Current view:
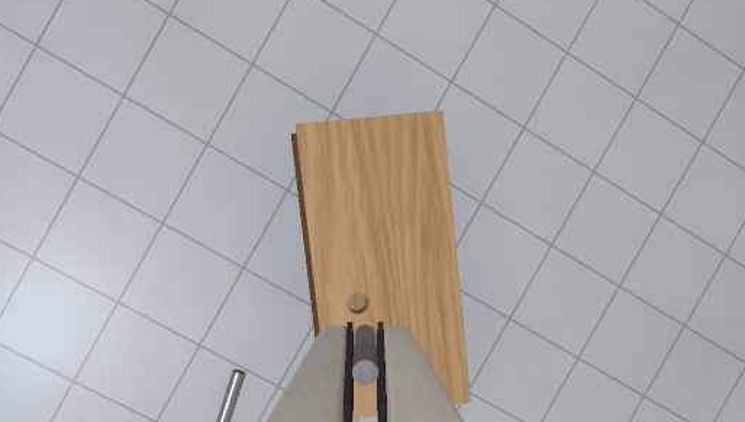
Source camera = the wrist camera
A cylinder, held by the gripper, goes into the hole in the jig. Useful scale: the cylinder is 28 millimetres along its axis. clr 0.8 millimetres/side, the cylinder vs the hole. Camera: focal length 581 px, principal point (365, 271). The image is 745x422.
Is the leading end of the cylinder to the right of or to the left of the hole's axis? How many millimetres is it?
Left, 2.9 mm

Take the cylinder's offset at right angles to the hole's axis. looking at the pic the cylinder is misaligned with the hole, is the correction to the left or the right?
to the right

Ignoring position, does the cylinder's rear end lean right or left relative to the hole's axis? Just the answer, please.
Left

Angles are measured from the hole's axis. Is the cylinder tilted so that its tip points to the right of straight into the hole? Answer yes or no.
yes

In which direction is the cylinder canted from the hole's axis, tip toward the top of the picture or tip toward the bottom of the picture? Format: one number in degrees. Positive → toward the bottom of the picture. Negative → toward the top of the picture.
-4.6

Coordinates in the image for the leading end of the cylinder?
(365, 334)

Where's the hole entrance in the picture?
(358, 303)

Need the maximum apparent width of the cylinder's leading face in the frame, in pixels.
21 px

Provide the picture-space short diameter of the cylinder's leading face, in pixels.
20 px

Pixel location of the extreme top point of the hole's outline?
(358, 292)

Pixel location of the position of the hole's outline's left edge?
(347, 303)

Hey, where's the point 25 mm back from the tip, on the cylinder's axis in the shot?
(365, 368)

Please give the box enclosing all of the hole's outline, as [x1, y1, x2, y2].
[347, 292, 368, 313]

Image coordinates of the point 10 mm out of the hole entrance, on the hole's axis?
(361, 307)

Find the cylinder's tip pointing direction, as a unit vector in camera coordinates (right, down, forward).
[0.00, -0.16, 0.99]

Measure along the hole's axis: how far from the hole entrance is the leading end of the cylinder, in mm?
Can't tell exactly from nearly end-on: probably 36 to 56 mm. A look from the side would help.

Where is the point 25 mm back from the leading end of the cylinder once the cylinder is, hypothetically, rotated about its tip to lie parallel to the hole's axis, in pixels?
(379, 358)

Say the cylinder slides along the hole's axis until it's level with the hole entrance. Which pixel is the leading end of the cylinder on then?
(349, 307)

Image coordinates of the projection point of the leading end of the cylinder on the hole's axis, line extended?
(377, 329)

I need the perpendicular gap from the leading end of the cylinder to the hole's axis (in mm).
3.2 mm
